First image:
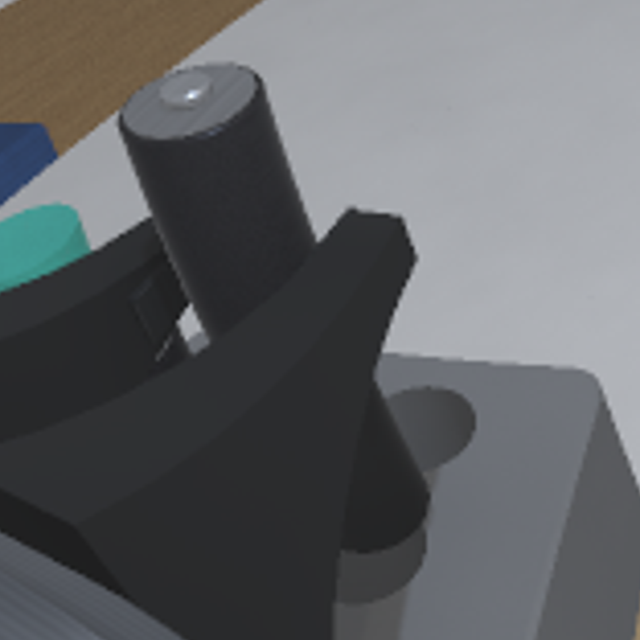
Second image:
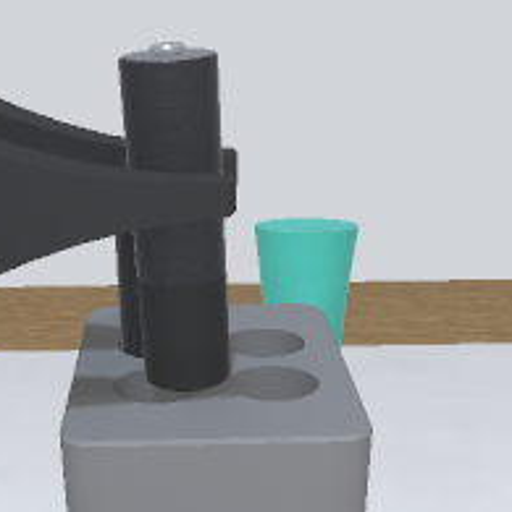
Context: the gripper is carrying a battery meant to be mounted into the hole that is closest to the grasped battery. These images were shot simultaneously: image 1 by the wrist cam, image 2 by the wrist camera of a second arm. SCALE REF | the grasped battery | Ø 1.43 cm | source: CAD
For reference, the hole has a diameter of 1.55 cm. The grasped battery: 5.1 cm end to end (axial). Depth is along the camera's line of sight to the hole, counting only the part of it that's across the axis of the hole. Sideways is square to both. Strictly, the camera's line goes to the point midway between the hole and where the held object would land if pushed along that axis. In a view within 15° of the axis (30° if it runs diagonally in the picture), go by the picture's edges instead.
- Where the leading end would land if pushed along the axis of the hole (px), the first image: [377, 515]
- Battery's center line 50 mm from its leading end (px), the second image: [167, 53]
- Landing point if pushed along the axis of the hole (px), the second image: [188, 384]
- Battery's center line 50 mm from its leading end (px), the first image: [188, 98]
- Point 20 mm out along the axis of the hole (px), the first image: [282, 412]
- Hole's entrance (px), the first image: [360, 549]
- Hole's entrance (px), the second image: [157, 385]
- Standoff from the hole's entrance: 1.8 mm
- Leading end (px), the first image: [371, 504]
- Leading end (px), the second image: [188, 375]

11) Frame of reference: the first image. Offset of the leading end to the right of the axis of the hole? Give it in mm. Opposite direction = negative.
3.7

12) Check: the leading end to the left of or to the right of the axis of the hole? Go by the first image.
Right
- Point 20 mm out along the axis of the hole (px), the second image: [153, 269]

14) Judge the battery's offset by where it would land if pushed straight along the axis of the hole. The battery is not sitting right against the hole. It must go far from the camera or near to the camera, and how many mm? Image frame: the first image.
Near to the camera, by 3.5 mm.
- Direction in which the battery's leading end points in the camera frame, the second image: [0.04, 0.86, 0.51]

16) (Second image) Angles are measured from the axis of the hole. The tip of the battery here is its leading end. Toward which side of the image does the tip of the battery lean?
Right
